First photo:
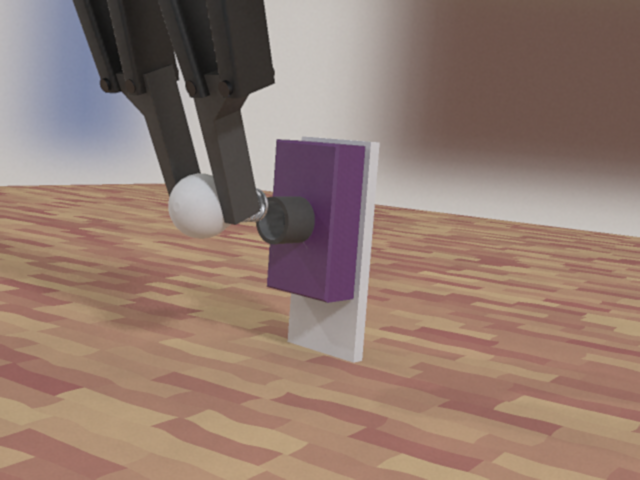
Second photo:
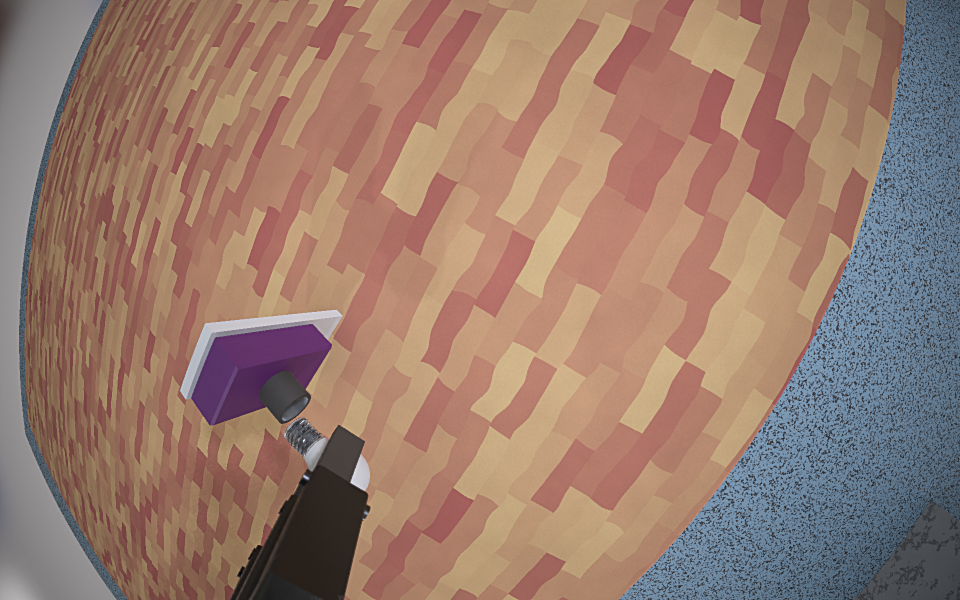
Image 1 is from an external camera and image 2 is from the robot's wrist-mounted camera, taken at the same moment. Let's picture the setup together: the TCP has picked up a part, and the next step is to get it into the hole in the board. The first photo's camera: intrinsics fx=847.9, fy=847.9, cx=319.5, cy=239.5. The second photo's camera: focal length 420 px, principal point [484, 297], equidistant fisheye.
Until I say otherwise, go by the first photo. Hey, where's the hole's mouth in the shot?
[271, 220]
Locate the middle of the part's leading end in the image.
[256, 204]
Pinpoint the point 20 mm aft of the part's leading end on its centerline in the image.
[213, 205]
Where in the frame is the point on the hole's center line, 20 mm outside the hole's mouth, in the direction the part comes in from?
[228, 222]
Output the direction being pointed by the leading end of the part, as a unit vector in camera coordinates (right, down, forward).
[0.65, -0.05, 0.76]
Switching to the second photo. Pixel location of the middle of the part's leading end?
[294, 427]
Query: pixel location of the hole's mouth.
[295, 409]
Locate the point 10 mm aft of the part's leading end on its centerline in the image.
[312, 445]
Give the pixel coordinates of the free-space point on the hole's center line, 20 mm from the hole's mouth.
[328, 446]
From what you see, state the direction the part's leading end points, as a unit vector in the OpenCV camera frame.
[-0.78, -0.59, 0.20]
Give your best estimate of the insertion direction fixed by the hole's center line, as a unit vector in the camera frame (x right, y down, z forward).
[-0.75, -0.64, 0.19]
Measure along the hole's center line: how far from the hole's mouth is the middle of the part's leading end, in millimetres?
6.1 mm
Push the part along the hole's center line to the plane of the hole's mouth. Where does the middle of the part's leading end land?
[284, 415]
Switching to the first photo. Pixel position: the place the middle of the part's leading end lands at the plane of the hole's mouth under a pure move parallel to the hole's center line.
[269, 204]
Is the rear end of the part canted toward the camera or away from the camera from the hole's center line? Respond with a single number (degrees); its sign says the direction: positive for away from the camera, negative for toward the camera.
-3
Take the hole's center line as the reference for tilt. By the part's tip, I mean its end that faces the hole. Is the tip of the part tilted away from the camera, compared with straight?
Yes
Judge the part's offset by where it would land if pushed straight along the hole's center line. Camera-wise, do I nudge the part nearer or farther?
nearer
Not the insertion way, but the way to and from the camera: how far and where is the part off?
0.9 mm too far from the camera
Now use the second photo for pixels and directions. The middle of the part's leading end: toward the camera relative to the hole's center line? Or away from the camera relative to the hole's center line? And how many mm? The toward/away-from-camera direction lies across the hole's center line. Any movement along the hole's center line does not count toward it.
2.9 mm toward
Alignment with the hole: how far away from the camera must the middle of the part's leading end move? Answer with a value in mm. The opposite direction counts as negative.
2.9
